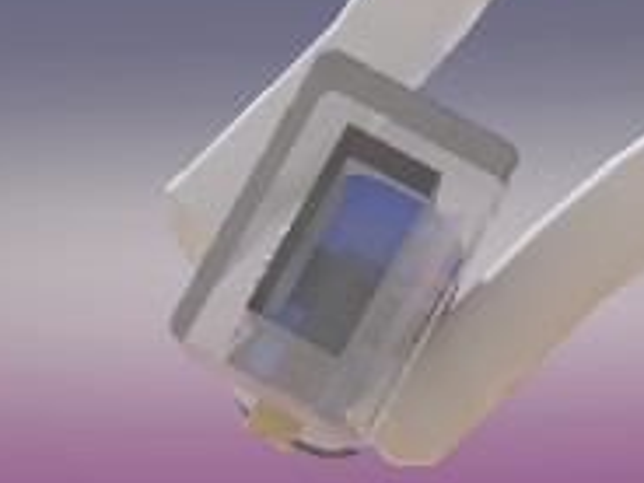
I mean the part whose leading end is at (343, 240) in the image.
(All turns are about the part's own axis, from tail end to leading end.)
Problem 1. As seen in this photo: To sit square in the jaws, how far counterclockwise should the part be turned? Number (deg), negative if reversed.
-16
